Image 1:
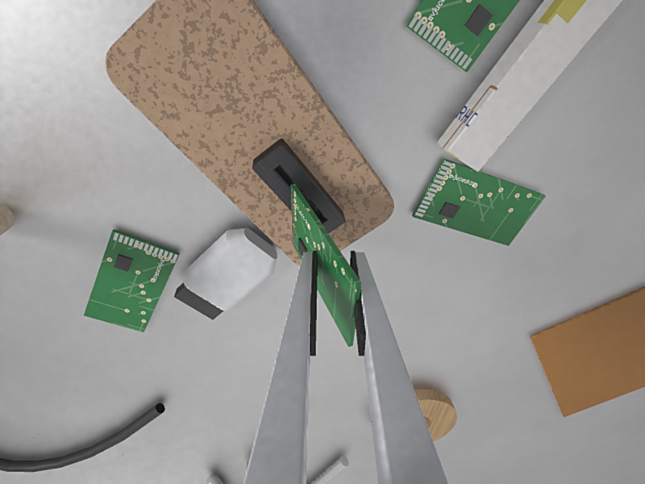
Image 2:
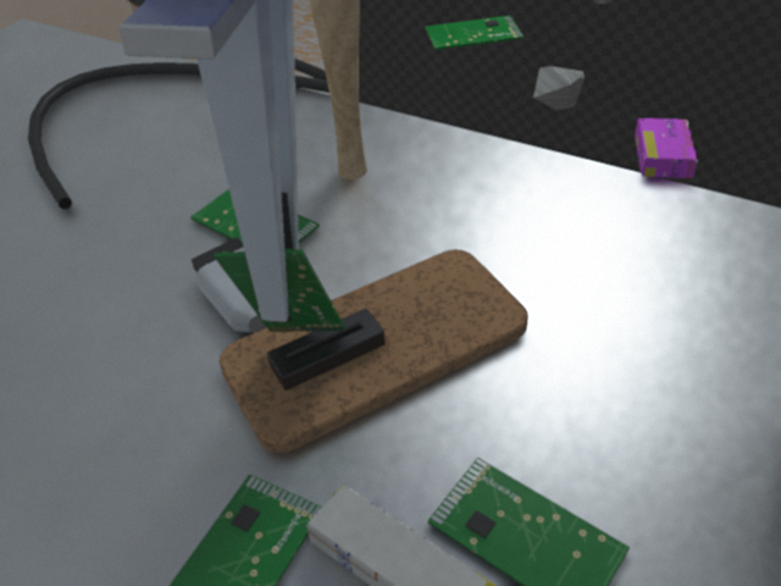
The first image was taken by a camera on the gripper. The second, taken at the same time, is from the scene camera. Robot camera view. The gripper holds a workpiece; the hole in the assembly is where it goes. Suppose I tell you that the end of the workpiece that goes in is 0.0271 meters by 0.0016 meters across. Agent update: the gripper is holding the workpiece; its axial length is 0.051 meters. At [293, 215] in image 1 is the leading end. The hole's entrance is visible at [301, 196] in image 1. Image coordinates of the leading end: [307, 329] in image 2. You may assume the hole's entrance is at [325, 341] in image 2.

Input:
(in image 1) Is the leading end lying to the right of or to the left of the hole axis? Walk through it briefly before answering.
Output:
Leading end at [293, 215], hole at [301, 196]
Gap along the axis ≈ 1.8 mm
Pushed straight in, it lands at [293, 213]
Its miss has a component of 9.8 px left
Scale that way ≈ 2.69 px/mm
Offset = 9.8 / 2.69 = 3.6 mm
So: Left
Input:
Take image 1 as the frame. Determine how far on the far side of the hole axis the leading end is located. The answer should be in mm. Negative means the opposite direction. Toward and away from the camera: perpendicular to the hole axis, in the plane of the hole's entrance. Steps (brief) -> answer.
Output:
Image 1: leading end at [293, 215], hole at [301, 196]
Image 2: leading end at [307, 329], hole at [325, 341]
Let g be the gap along the axis, d the offset away from image 1's camera, and s the offset to the right in image 1
s ≈ -3.6 mm
In image 1 it looks 6.7 mm out along the axis: 0.45 g + 0.89 d + 0.03 s = 6.7
In image 2 it looks 5.0 mm out along the axis: 0.68 g + 0.18 d - 0.71 s = 5.0
Solving: g = 1.8 mm, d = 6.7 mm
So: 6.7
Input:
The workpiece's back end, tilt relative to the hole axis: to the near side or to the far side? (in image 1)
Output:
Far side
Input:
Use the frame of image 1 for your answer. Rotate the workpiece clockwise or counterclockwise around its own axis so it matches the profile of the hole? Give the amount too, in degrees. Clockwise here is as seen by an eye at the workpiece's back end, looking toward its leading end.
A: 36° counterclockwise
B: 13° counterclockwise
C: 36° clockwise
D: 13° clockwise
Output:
A
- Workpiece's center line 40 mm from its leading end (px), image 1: [337, 289]
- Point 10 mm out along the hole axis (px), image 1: [303, 209]
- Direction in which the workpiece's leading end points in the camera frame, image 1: [-0.38, -0.60, 0.70]
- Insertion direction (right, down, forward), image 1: [-0.10, -0.55, 0.83]
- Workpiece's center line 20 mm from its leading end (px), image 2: [290, 303]
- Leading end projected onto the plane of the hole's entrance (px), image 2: [308, 333]
